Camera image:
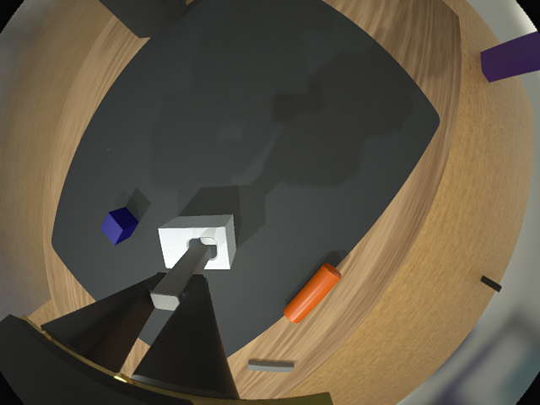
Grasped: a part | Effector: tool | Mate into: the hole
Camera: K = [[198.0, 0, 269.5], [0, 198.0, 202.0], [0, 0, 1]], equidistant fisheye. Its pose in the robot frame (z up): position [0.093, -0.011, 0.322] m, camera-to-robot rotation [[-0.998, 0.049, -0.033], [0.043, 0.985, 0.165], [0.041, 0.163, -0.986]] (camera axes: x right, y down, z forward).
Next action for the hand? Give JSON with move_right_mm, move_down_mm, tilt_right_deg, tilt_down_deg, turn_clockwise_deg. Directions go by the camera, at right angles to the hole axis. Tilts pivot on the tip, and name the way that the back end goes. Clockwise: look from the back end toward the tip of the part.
{"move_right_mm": -0.1, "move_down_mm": 0.1, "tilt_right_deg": 0, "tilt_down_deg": 0, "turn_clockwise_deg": 0}
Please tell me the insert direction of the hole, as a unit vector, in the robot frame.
[0.00, 0.00, -1.00]
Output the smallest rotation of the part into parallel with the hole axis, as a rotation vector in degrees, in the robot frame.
[0, 0, 0]
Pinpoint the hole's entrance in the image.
(202, 249)
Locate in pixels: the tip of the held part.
(201, 250)
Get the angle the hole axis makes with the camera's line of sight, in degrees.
29 degrees
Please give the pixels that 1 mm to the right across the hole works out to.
1.2
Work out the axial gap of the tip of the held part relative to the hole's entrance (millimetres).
3.1 mm
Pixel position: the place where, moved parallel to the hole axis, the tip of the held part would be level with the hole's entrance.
(202, 249)
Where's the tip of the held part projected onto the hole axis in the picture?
(201, 250)
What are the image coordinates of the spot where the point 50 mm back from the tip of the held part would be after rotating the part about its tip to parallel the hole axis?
(176, 285)
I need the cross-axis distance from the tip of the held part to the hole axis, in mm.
0.1 mm
